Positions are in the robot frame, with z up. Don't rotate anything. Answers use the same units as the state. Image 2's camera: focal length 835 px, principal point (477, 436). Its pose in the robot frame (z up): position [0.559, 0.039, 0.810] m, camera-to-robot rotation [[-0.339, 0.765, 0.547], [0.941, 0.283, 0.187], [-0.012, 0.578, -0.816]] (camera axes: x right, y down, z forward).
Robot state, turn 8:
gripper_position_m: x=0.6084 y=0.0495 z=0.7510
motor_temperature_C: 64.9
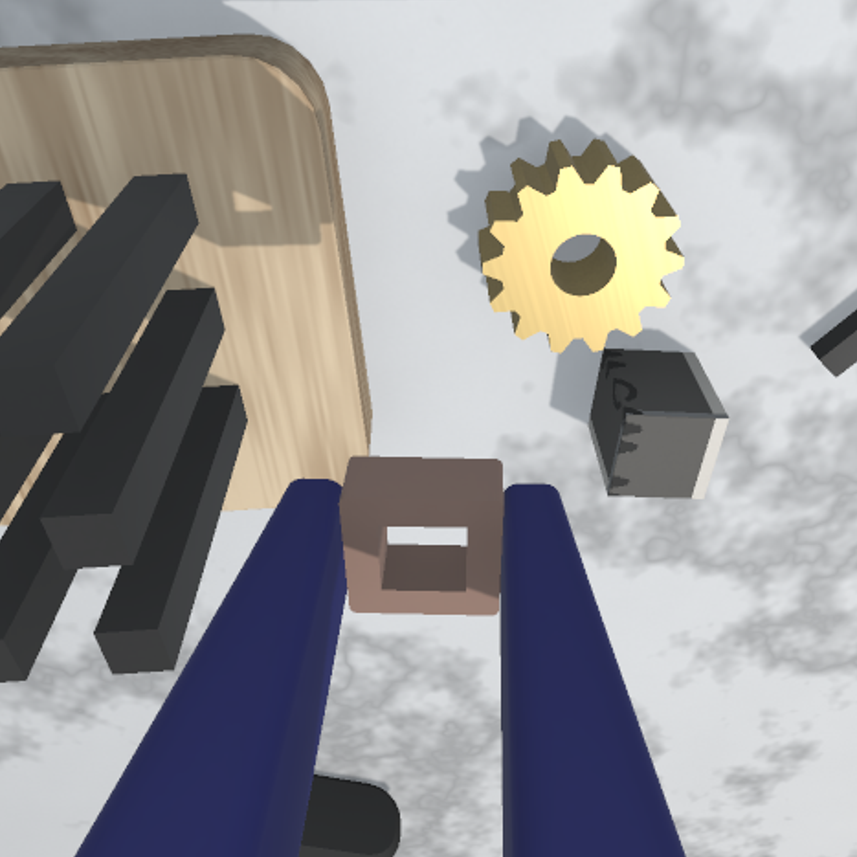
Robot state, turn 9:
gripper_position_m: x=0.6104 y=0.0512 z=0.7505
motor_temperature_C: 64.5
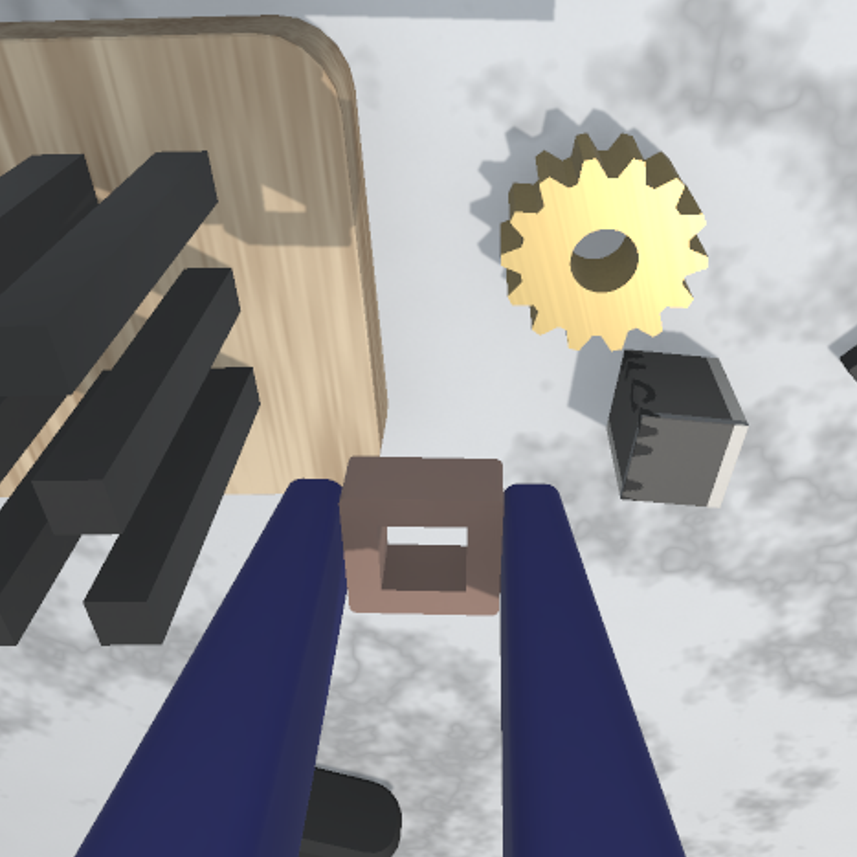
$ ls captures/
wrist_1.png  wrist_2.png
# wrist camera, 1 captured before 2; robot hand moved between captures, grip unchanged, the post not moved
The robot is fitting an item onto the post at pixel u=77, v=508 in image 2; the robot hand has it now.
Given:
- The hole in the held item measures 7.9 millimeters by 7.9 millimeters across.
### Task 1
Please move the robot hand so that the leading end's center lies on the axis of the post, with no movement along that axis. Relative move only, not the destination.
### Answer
x=0.0122 y=-0.0324 z=0.0000
